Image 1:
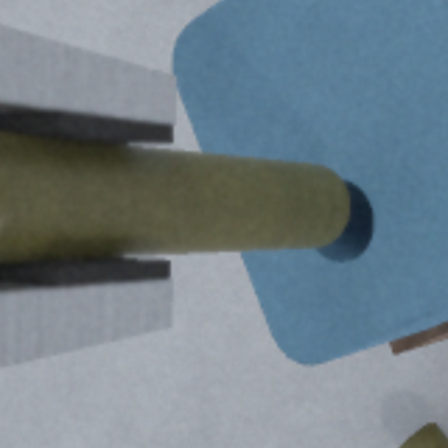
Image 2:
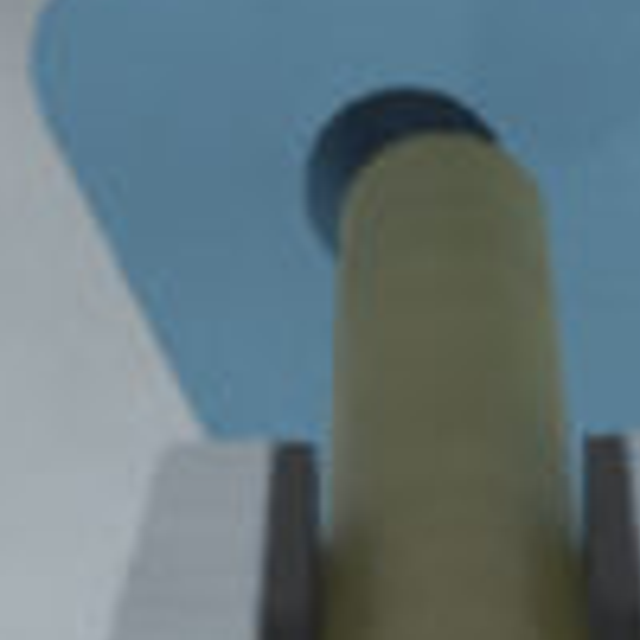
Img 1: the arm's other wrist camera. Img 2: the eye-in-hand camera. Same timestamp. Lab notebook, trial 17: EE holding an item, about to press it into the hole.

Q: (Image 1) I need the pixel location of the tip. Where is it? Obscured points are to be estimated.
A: x=316, y=206
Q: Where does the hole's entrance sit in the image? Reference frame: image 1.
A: x=338, y=220
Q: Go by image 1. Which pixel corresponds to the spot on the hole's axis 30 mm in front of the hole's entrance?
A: x=218, y=237
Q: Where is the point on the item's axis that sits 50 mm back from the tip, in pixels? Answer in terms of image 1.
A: x=106, y=200
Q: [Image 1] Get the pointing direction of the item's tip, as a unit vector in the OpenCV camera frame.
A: [0.35, -0.02, 0.94]
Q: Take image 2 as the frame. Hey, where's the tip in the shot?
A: x=443, y=223
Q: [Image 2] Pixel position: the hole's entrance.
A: x=407, y=188
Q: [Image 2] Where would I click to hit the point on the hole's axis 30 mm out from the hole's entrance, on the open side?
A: x=363, y=318
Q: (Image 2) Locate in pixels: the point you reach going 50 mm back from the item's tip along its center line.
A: x=453, y=580
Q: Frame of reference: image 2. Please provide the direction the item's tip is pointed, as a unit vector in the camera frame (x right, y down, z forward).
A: [0.02, -0.28, 0.96]
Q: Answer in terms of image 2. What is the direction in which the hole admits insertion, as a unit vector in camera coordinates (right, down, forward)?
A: [0.11, -0.16, 0.98]
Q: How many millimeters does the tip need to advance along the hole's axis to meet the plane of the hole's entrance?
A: 7.0 mm
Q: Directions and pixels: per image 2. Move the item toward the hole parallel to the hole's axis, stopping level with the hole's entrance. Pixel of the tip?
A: x=451, y=196
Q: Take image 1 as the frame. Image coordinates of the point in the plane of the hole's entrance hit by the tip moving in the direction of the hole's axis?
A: x=341, y=203
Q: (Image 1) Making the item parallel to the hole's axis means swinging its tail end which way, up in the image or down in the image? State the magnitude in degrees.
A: Down, 4°
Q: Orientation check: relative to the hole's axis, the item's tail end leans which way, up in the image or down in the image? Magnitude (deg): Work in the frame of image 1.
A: Up, 4°
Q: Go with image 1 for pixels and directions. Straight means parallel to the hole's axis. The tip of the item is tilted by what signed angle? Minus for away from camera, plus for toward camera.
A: -7°
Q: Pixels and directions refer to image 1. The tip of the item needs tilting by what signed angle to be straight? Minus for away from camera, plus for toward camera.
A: +7°
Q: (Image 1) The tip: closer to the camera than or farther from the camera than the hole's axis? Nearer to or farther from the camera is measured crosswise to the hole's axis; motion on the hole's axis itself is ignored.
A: Closer
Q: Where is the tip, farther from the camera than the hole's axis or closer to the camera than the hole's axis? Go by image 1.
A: Closer
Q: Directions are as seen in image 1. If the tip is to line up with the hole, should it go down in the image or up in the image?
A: Down
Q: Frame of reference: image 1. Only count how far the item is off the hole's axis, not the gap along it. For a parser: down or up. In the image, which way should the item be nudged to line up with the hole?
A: down
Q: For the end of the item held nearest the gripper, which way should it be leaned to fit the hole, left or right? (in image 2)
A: left
